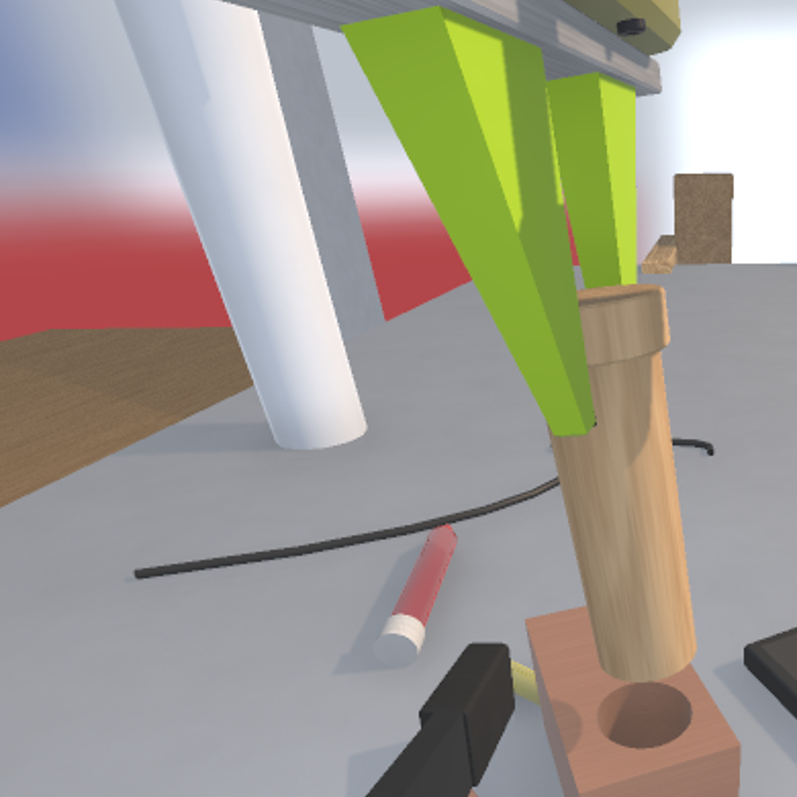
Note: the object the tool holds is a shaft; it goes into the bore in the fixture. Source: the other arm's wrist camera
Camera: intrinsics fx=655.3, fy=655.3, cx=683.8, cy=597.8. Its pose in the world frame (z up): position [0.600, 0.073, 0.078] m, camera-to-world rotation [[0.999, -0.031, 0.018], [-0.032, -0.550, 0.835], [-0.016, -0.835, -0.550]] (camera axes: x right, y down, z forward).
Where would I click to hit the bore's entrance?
(644, 713)
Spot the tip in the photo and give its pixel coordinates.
(647, 651)
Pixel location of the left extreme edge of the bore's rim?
(596, 716)
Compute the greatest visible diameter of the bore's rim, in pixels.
96 px
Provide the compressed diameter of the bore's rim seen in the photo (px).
66 px
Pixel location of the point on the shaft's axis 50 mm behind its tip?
(614, 457)
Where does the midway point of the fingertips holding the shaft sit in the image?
(601, 402)
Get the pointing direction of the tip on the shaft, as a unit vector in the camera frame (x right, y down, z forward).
[0.11, 0.85, 0.52]
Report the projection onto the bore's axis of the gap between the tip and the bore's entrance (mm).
20.9 mm
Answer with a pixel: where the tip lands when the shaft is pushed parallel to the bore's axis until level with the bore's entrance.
(651, 713)
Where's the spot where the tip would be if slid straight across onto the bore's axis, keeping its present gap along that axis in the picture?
(640, 650)
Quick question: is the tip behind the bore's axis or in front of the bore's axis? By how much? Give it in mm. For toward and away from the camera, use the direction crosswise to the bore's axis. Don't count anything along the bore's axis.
In front, 0.4 mm
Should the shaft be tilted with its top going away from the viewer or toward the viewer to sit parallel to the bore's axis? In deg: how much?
Toward, 3°
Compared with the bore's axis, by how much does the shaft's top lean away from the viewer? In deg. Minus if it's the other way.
3
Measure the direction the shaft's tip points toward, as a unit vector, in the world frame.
[0.09, -0.04, -0.99]
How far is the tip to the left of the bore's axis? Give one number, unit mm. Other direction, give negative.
-1.8
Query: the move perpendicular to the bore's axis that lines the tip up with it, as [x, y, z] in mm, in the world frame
[-1.8, 0.3, 0.0]
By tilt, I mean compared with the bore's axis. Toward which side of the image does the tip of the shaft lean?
Right
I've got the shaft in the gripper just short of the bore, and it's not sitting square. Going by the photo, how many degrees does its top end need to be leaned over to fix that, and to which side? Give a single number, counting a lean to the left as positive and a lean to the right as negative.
-5°
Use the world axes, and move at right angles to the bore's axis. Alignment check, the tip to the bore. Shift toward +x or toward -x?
-x
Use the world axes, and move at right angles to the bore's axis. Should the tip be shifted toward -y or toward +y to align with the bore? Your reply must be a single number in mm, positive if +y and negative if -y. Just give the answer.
0.3
